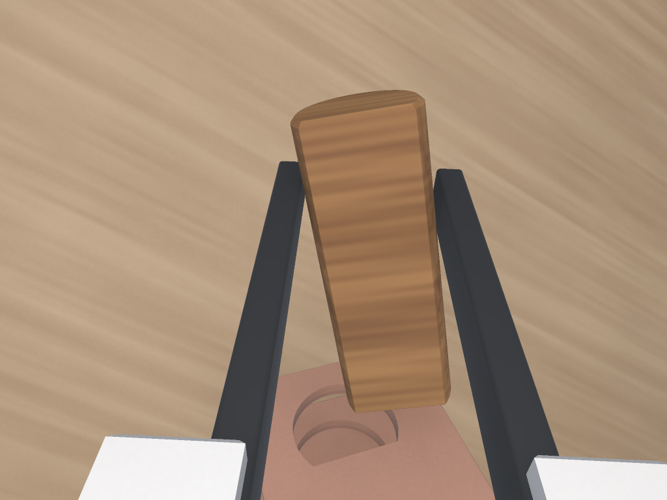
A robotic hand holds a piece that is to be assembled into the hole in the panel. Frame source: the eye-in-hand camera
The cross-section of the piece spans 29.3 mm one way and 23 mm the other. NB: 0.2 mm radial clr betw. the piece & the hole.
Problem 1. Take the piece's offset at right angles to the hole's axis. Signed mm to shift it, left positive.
13.3 mm
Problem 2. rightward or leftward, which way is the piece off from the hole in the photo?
rightward
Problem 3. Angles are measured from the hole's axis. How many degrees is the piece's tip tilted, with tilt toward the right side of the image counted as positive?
13°
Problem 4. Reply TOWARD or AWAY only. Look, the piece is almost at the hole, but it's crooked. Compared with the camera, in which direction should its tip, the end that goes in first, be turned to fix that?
AWAY
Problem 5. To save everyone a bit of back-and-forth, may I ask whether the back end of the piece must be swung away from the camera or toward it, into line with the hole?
Toward
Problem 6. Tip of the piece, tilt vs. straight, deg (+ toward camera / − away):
9°
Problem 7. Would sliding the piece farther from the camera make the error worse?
Yes
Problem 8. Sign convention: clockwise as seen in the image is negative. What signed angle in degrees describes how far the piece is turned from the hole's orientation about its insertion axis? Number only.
-21
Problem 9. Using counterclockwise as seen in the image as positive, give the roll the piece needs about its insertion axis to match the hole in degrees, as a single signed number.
21
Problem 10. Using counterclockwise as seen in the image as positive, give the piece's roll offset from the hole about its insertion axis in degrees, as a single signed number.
-21
